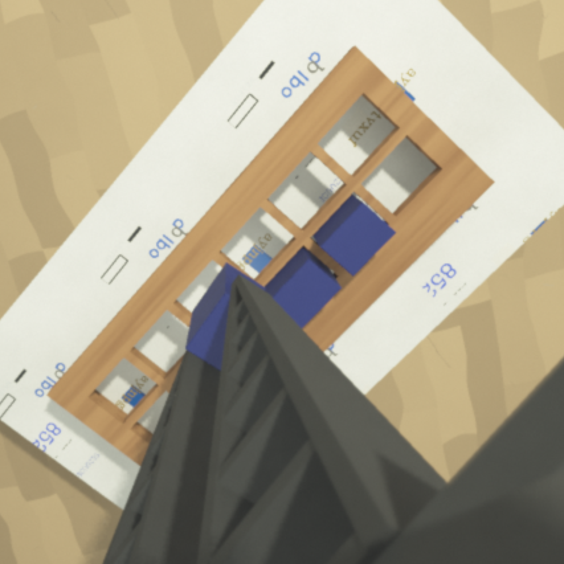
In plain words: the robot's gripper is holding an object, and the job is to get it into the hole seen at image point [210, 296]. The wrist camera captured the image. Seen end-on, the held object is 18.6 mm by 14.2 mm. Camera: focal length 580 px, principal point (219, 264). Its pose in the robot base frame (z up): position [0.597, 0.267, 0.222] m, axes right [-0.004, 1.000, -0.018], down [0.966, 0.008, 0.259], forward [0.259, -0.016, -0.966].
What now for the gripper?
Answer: Turn the object 7° clockwise, as seen from its back end. Shift the object 0.006 m left and 0.006 m away from the camera. Then guide it straight in.
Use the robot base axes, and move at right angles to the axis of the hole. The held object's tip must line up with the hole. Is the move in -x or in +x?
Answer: +x
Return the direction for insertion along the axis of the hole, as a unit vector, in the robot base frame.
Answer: [0.00, 0.00, -1.00]
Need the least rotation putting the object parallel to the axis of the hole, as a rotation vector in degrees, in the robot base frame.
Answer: [0, -1, 0]
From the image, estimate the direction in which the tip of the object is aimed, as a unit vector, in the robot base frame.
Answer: [-0.02, 0.00, -1.00]
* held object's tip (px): (228, 298)
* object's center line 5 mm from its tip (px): (228, 304)
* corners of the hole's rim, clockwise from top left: (212, 259), (248, 290), (208, 332), (172, 303)
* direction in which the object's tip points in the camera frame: [0.02, -0.27, 0.96]
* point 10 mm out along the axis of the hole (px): (209, 306)
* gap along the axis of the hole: 0.018 m
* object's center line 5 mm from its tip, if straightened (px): (228, 303)
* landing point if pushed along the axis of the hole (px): (228, 281)
